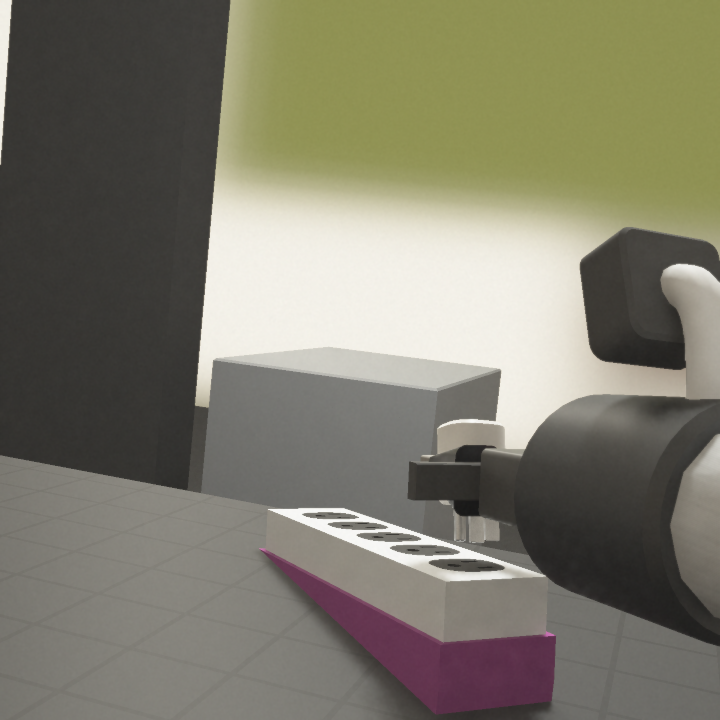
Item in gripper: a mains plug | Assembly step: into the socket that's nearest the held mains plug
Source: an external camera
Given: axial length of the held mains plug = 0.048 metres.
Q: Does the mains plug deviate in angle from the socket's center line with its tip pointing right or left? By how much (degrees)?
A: right, 4 deg
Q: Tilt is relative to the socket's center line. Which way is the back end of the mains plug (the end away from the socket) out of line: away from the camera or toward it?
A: Away from the camera
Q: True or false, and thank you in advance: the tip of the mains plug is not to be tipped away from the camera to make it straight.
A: False
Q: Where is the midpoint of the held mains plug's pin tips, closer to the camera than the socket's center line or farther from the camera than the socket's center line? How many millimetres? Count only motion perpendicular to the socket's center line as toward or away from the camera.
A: Unclear from this view: somewhere between 1.0 mm closer and 9.0 mm farther. A closer look or another angle would help.
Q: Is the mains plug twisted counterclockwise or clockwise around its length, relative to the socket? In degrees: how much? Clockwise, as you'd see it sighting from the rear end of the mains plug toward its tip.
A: clockwise, 4 deg
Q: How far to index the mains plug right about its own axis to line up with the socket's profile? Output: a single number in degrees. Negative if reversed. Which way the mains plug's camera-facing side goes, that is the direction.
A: +4
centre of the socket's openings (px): (466, 564)
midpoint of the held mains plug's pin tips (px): (473, 541)
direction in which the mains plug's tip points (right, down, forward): [-0.01, 0.97, -0.25]
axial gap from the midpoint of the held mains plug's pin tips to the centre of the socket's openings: 9.3 mm
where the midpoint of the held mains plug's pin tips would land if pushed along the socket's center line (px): (471, 564)
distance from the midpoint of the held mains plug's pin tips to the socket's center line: 2.7 mm
